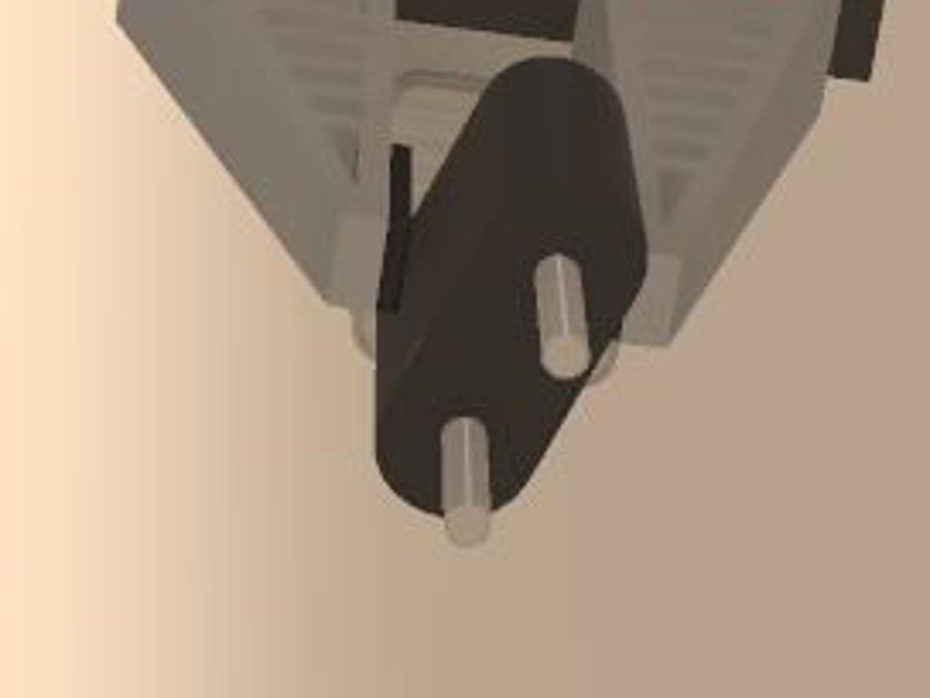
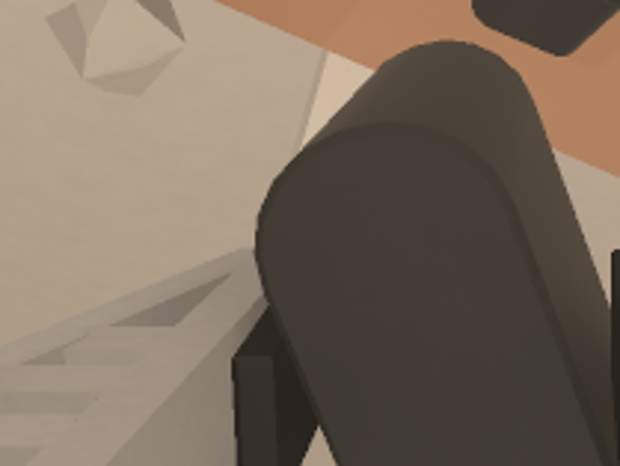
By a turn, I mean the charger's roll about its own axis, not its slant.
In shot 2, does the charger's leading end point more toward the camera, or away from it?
Away

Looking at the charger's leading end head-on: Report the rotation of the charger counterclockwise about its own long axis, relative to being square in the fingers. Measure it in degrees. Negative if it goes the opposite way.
-19.7

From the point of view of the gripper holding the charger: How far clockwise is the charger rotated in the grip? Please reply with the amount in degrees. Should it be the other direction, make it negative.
-19.7

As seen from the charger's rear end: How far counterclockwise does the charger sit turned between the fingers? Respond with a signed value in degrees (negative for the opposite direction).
19.7

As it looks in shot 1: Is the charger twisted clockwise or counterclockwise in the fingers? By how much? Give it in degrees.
19.7° clockwise
